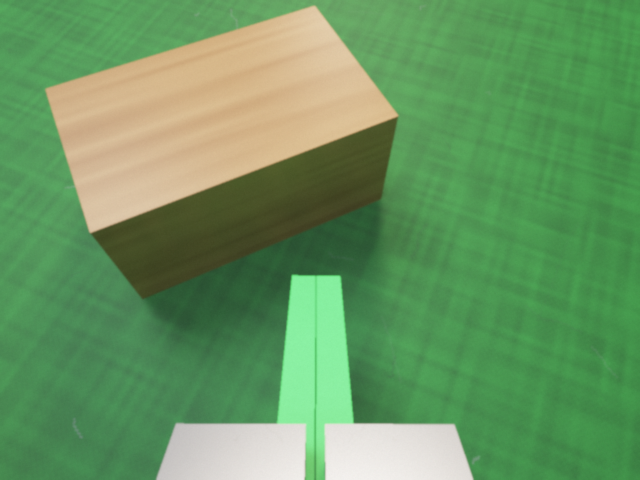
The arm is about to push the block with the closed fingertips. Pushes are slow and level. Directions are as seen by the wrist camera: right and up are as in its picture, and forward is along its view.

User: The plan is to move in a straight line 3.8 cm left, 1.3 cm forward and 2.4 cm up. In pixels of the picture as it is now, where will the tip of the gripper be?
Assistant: (158, 206)

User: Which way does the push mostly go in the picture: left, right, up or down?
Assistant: left

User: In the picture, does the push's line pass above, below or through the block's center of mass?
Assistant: Below it

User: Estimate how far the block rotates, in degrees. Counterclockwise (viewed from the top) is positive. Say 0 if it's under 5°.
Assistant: -26
